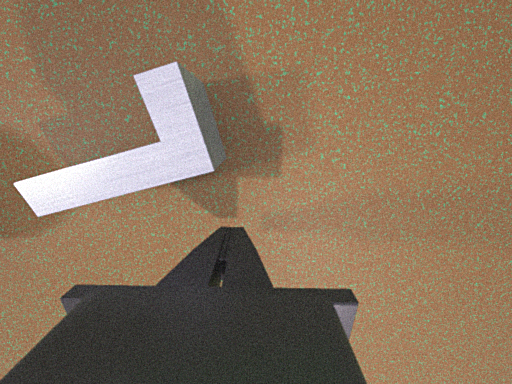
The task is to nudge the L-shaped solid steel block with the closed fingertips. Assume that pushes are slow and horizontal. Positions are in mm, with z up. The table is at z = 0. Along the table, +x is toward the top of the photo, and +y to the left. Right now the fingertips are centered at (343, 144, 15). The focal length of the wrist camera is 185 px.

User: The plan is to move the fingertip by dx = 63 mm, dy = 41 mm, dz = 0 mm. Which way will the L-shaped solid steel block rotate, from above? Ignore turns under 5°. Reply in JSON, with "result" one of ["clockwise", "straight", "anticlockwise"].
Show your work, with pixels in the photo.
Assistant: The push goes from (232, 235) to (139, 119).
In the photo, it goes mostly up.
The center of mass is at (145, 156).
The push's line passes right of the center of mass.
Pushing up, right of the center of mass, turns it counterclockwise.
Answer: {"result": "anticlockwise"}
